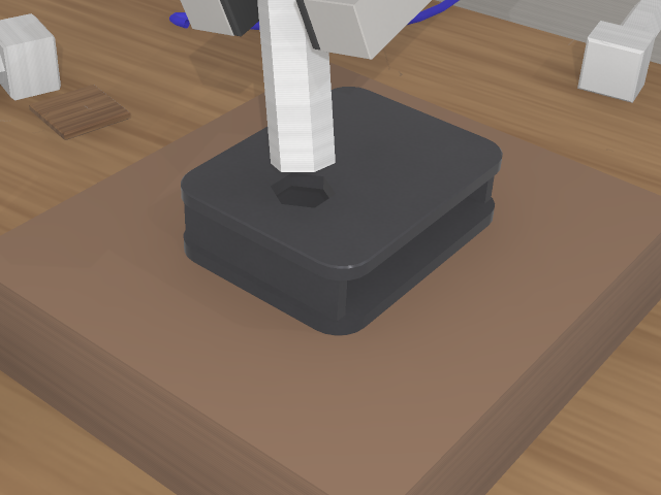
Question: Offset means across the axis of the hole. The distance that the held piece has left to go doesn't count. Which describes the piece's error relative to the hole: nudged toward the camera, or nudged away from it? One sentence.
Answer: It's nudged toward the camera.
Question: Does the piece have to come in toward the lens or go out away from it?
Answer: out
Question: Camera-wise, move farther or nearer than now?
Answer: Farther
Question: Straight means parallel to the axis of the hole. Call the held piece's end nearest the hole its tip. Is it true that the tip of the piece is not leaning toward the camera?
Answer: No
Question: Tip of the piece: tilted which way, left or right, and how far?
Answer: 5° to the right
